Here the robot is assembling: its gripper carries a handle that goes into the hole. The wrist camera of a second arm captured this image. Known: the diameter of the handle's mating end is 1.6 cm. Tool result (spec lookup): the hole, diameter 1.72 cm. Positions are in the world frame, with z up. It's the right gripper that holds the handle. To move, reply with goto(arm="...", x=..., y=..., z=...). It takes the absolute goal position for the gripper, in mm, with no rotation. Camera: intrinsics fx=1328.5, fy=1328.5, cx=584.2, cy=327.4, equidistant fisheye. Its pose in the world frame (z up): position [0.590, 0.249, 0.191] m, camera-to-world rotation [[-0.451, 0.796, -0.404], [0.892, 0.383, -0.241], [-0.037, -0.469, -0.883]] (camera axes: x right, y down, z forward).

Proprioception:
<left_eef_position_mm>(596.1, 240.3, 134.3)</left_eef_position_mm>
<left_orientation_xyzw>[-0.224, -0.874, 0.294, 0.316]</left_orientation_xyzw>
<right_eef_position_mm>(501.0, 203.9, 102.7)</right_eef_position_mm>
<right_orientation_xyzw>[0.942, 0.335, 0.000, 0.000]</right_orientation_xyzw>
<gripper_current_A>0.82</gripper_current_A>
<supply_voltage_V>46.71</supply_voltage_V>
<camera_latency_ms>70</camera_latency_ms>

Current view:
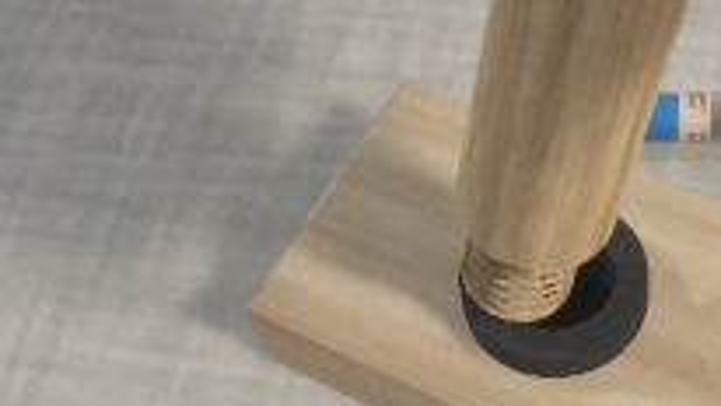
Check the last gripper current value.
0.82 A

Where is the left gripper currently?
(596.1, 240.3, 134.3)

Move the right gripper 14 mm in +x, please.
goto(arm="right", x=515.0, y=203.9, z=102.7)
